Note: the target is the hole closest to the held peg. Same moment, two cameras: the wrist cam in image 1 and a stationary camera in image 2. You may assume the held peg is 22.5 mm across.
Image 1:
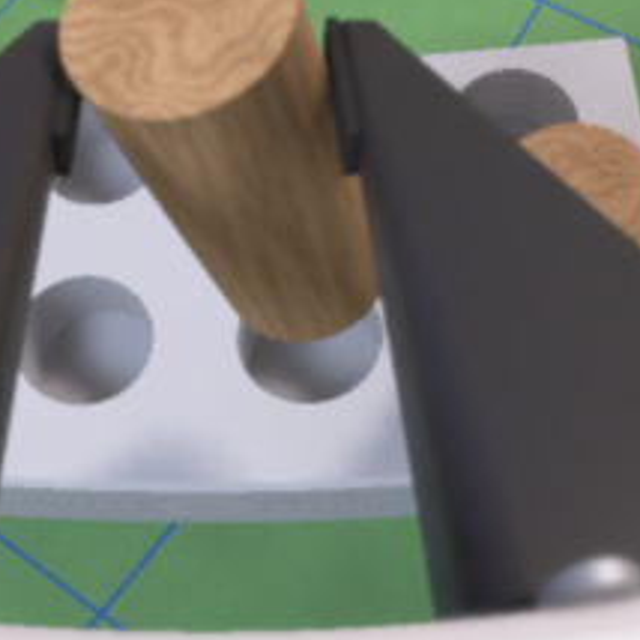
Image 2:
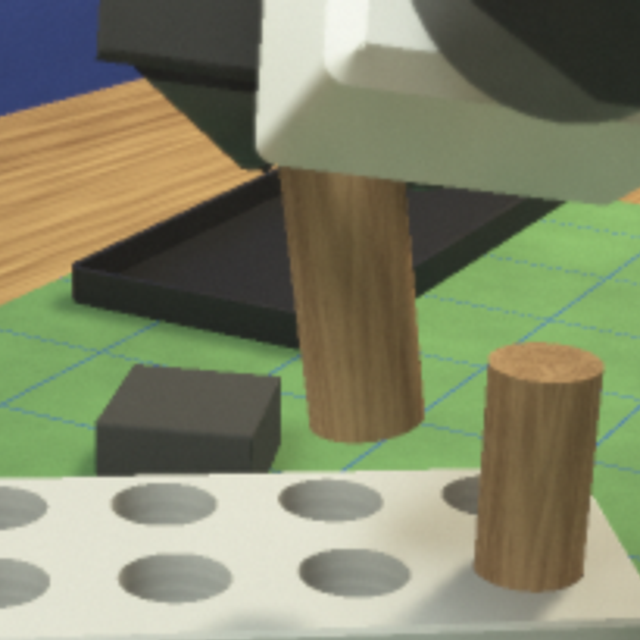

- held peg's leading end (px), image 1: (305, 263)
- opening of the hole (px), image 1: (309, 335)
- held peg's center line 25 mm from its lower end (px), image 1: (263, 183)
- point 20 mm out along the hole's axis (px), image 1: (302, 290)
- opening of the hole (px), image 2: (354, 572)
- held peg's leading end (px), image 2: (367, 419)
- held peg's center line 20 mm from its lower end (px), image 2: (357, 319)
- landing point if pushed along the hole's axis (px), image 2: (360, 575)
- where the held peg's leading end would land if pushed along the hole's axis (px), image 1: (317, 343)

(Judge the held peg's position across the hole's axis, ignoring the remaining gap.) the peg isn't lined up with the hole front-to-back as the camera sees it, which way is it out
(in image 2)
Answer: forward, toward the camera

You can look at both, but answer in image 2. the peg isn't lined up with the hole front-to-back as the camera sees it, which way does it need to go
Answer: back, away from the camera

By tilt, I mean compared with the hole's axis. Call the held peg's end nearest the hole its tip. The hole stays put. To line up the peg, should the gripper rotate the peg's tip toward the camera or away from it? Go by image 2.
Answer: Rotate the tip 2° toward the camera.

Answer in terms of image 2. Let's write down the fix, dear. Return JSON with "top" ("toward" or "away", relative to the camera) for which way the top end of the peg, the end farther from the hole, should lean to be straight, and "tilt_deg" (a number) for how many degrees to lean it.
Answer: {"top": "away", "tilt_deg": 2}

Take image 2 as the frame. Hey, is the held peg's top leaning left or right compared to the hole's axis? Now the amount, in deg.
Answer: 8 degrees left

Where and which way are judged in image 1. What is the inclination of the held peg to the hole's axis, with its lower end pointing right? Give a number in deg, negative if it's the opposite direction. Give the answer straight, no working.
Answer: +8

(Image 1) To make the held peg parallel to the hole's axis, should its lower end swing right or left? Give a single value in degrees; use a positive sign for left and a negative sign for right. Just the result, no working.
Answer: +8
